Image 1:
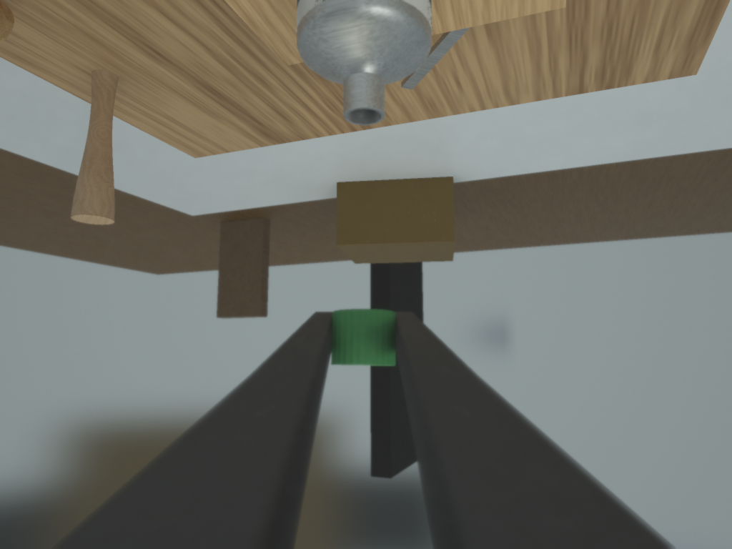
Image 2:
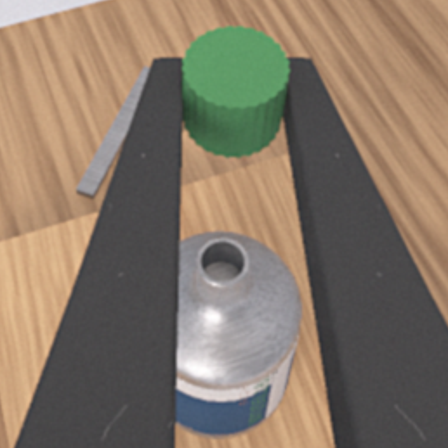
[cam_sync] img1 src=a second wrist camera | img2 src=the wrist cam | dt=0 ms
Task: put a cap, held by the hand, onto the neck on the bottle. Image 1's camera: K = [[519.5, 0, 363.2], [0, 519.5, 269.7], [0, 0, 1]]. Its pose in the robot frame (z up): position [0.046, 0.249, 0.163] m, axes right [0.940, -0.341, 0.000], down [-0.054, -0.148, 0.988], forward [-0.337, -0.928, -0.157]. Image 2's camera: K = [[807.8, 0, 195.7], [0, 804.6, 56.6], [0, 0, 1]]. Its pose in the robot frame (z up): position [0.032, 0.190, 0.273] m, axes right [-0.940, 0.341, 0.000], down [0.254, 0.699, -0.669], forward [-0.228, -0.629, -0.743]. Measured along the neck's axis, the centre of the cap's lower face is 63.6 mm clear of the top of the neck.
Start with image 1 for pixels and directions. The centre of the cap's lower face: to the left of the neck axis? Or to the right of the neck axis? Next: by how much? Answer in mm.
left, 0.1 mm

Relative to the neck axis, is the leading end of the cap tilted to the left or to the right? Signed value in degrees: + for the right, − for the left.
1

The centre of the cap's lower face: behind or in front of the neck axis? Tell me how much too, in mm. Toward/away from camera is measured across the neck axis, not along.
in front, 3.2 mm

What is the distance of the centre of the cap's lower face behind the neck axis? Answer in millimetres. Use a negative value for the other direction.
-3.2

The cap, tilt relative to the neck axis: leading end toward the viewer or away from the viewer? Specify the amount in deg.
away, 2 degrees
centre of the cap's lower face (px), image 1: (363, 312)
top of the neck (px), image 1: (364, 116)
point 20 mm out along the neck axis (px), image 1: (364, 176)
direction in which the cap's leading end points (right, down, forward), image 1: [0.01, -0.98, 0.19]
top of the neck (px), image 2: (222, 261)
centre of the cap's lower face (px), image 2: (231, 116)
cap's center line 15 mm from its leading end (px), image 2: (235, 66)
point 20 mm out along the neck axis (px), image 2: (224, 220)
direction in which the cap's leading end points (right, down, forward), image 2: [-0.01, 0.64, 0.77]
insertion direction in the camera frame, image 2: [0.00, 0.67, 0.74]
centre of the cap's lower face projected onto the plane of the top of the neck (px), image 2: (223, 272)
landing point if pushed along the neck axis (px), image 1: (363, 112)

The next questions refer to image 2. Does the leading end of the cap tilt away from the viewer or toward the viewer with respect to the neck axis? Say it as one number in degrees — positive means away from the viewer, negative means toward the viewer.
2

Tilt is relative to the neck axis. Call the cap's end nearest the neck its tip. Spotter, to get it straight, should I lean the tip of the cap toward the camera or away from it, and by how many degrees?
Toward the camera, 2°

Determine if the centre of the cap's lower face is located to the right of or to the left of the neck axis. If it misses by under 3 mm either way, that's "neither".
neither
